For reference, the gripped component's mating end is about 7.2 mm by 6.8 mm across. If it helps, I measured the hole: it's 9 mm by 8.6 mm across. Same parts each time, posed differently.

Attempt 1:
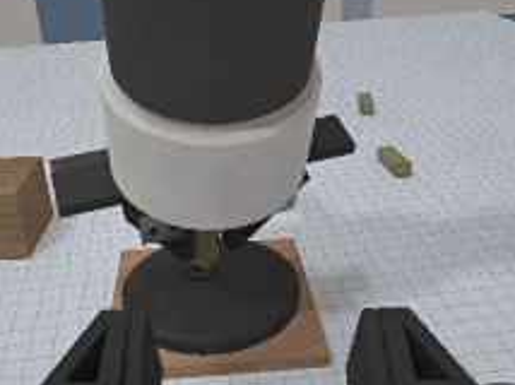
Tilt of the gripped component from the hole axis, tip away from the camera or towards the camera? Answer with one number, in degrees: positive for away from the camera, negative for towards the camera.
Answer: -2.4

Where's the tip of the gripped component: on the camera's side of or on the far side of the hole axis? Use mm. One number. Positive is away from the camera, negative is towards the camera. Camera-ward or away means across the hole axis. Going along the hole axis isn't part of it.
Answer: -2

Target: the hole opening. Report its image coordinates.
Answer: (198, 267)

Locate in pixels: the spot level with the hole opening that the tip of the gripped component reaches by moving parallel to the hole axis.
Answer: (203, 269)

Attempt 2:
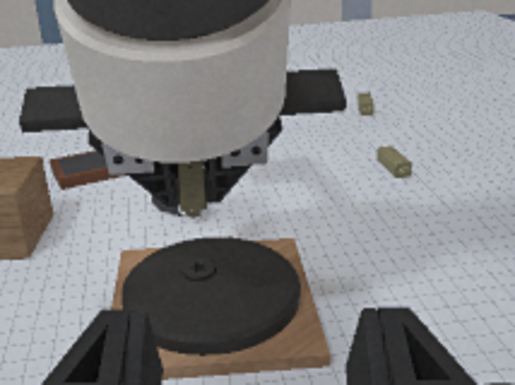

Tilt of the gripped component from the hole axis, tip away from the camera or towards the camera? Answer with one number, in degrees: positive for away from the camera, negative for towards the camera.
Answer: 0.0

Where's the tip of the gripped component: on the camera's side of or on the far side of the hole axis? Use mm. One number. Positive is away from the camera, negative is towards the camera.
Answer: 0

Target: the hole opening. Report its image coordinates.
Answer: (198, 267)

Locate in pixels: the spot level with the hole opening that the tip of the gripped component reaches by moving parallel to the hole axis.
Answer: (198, 267)

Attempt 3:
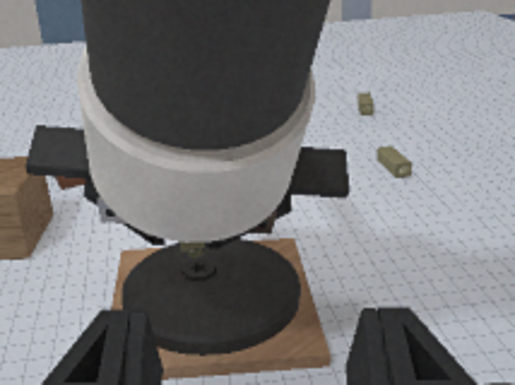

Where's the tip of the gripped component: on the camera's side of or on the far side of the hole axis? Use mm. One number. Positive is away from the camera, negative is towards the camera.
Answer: -5

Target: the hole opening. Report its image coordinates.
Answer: (198, 267)

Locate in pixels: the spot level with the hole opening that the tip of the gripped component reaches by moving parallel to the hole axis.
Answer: (198, 273)

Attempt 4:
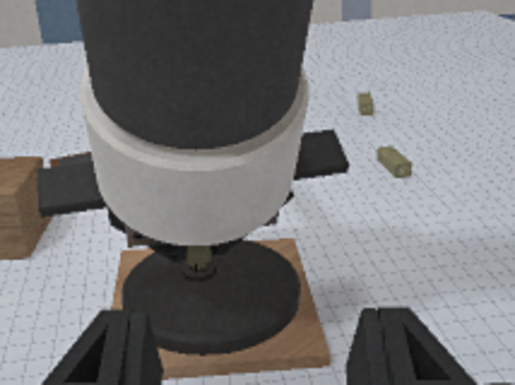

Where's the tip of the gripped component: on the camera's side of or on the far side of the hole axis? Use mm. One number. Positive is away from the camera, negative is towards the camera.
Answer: -1

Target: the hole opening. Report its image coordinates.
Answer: (198, 267)

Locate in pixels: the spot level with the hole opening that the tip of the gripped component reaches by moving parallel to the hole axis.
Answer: (198, 269)
